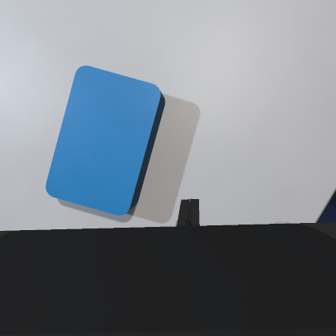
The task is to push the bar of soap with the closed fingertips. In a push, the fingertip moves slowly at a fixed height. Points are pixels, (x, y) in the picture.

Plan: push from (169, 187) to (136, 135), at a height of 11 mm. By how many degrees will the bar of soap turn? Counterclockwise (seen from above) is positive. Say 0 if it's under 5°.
18

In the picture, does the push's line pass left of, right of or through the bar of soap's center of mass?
Right of it

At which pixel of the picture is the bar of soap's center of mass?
(108, 141)

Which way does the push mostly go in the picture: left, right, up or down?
up
